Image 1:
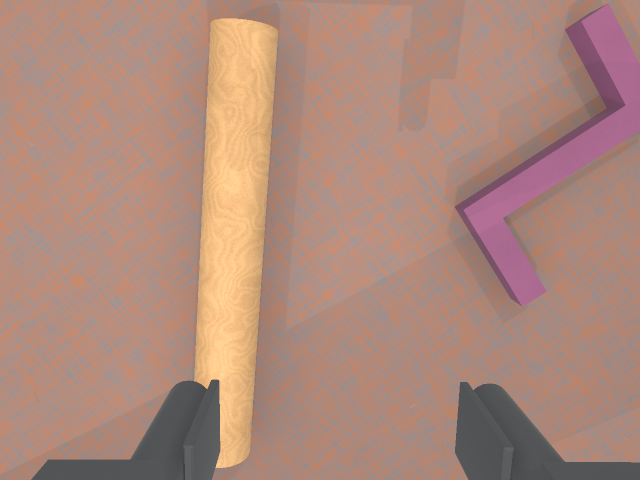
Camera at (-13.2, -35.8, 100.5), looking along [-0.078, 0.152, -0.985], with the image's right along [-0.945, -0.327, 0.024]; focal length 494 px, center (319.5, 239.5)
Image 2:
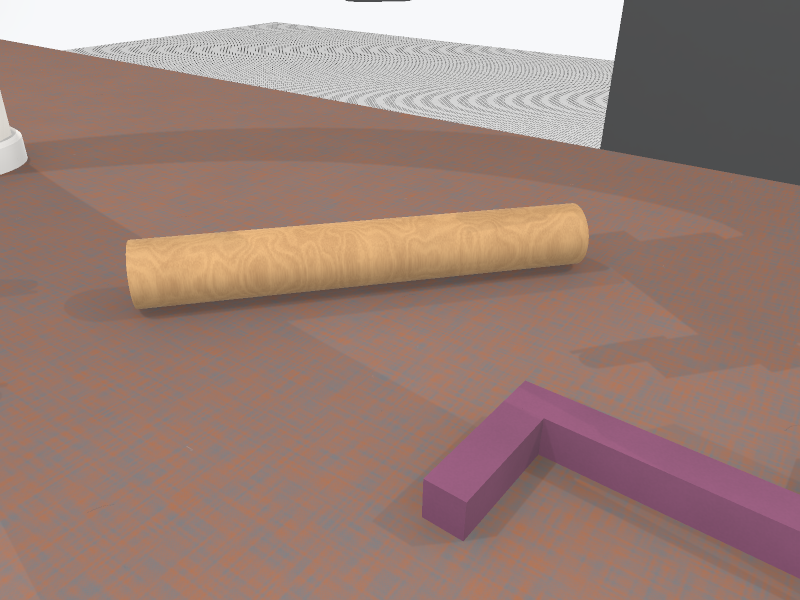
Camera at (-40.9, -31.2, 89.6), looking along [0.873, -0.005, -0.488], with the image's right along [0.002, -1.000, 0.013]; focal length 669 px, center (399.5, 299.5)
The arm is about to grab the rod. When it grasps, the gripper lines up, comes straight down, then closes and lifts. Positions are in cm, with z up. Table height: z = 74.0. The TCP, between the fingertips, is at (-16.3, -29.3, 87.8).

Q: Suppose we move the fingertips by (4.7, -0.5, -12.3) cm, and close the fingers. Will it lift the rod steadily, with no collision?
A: Yes.

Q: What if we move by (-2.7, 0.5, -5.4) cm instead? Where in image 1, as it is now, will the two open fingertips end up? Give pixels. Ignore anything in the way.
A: (305, 376) and (473, 377)

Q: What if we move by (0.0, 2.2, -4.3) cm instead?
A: (222, 407) and (400, 409)

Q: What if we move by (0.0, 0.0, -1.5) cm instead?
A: (227, 390) and (441, 392)

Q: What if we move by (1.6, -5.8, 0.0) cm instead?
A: (225, 199) and (480, 204)

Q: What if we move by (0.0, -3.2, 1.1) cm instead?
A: (253, 323) and (520, 327)

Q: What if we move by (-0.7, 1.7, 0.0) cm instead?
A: (226, 476) and (457, 477)
